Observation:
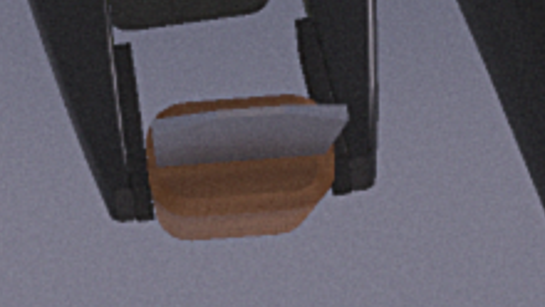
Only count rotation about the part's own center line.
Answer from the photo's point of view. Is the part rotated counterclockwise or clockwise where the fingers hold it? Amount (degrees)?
Clockwise, 3°
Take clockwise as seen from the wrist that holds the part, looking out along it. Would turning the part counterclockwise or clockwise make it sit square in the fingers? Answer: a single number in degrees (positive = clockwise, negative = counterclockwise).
3
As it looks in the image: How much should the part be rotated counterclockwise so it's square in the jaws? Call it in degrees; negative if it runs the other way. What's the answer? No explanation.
3
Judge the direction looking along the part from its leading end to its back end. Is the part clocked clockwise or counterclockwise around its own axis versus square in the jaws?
Clockwise
